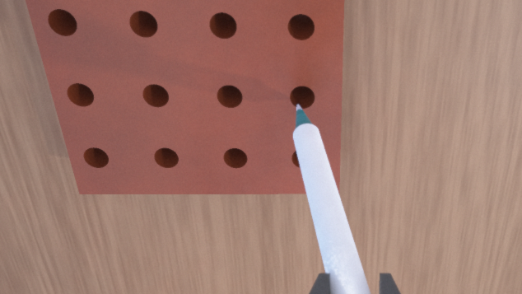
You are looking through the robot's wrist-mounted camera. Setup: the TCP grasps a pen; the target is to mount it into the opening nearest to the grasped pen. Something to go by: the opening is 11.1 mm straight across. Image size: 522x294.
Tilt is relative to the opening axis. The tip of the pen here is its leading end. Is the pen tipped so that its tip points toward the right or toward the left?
Its tip points toward the left.
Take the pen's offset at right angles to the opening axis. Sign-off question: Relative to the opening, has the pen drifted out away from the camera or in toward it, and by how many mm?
Out away from the camera, 1.9 mm
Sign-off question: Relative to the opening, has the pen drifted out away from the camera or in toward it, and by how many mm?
Out away from the camera, 1.9 mm
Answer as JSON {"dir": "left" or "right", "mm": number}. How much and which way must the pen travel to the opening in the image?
{"dir": "right", "mm": 1.6}
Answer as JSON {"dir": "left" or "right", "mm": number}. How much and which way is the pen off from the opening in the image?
{"dir": "left", "mm": 1.6}
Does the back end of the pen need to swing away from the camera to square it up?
No
